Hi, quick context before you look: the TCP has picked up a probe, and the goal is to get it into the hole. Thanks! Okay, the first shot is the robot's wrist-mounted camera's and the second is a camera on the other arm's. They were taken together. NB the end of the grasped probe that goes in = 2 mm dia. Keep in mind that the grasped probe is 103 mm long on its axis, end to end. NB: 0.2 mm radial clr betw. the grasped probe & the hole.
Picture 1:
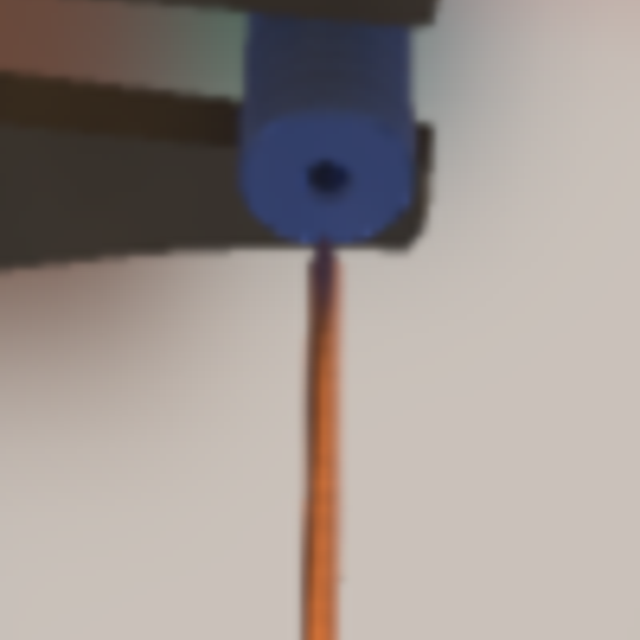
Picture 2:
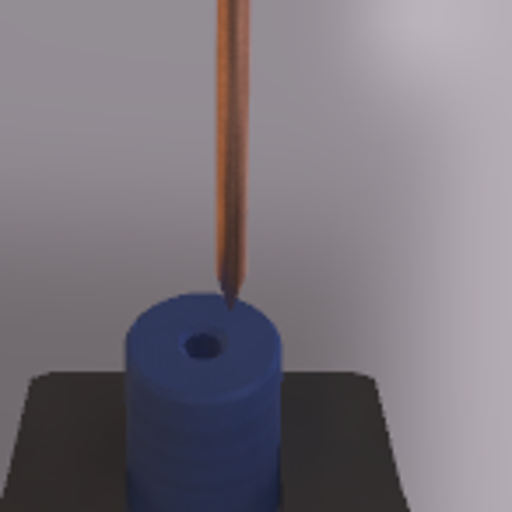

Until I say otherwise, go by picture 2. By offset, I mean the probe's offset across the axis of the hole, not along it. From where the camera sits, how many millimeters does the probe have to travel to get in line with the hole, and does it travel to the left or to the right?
1.7 mm, to the left
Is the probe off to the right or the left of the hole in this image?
The right
